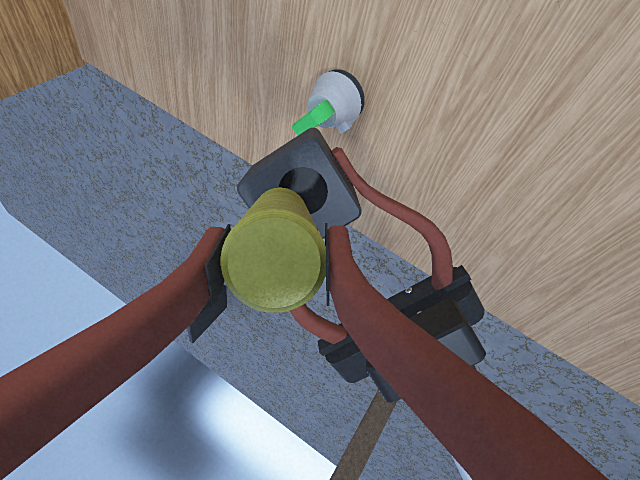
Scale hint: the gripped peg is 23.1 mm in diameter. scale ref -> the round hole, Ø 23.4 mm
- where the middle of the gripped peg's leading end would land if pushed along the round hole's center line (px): (283, 202)
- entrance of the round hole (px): (303, 191)
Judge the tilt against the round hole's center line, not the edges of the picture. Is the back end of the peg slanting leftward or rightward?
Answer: It slants rightward.
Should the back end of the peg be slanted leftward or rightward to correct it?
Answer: It should be slanted leftward.
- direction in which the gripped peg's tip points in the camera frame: [-0.08, -0.18, 0.98]
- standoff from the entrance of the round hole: 18 mm
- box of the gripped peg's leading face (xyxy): [257, 191, 302, 236]
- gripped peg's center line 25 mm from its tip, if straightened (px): (274, 235)
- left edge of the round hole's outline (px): (278, 186)
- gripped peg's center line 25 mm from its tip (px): (279, 221)
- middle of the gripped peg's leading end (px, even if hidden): (280, 214)
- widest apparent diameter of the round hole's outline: 50 px
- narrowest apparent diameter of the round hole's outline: 48 px
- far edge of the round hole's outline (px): (298, 214)
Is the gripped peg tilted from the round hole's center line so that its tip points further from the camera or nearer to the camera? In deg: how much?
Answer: 12.3° further
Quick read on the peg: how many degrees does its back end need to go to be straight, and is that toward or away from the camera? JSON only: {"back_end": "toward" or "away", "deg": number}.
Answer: {"back_end": "away", "deg": 12.3}
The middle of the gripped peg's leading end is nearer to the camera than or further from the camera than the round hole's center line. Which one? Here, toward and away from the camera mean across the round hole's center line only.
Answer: further
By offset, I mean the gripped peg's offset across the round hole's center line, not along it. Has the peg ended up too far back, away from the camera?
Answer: Yes
